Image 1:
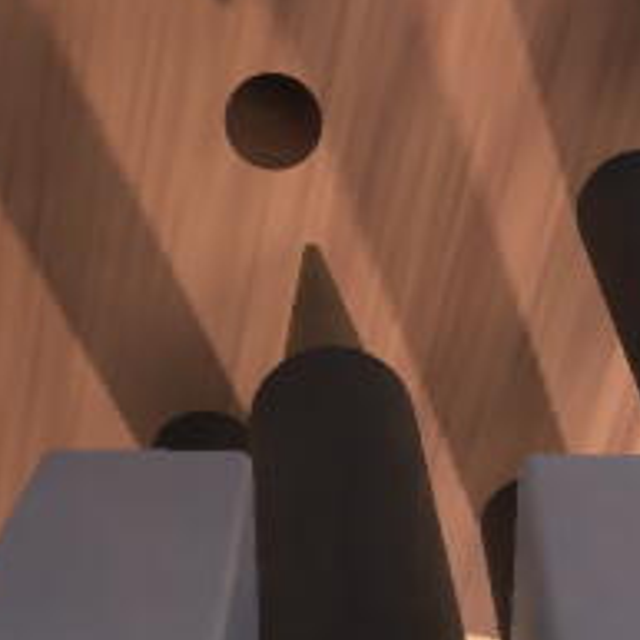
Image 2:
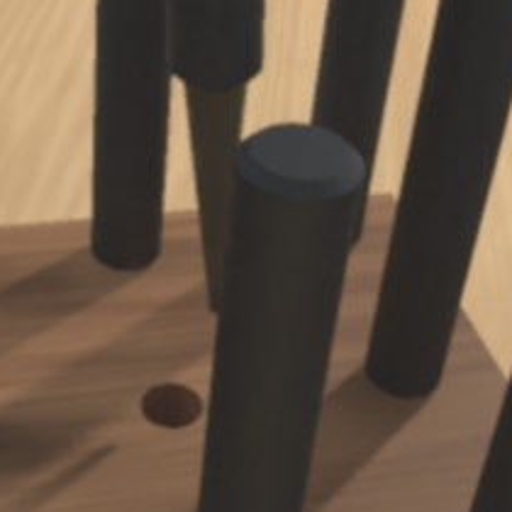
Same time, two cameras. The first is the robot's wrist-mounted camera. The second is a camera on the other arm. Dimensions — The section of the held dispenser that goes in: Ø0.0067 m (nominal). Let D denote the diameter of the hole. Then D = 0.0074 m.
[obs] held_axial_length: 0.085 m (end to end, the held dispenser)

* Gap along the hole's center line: 11 mm
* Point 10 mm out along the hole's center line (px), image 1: (272, 166)
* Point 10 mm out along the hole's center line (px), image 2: (176, 341)
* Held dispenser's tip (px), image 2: (214, 309)
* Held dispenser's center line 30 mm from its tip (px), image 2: (215, 82)
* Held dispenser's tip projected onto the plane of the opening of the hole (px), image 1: (310, 200)
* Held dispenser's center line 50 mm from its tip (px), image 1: (349, 568)

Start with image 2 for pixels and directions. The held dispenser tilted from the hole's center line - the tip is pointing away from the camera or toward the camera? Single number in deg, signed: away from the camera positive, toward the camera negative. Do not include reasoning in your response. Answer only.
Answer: +0.8

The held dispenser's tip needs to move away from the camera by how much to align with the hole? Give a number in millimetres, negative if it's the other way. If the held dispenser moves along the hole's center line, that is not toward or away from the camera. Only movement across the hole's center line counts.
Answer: -5

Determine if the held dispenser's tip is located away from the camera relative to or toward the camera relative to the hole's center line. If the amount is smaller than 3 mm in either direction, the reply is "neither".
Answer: Away
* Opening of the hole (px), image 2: (171, 405)
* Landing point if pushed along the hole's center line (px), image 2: (207, 376)

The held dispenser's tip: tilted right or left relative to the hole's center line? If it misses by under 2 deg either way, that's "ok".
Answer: Right

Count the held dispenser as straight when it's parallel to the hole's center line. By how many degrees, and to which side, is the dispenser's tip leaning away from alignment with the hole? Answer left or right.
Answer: 4.2 degrees, right
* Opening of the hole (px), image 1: (273, 122)
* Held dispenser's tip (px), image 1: (311, 252)

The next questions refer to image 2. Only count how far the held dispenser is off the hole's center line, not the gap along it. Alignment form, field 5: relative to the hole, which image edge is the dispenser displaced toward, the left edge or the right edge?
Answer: Right edge

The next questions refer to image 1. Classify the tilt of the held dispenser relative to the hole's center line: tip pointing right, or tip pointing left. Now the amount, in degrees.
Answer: Left, 1.3 deg

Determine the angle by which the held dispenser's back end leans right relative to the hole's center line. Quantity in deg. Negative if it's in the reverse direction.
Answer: +1.3

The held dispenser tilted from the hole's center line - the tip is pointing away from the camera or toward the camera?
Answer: Away
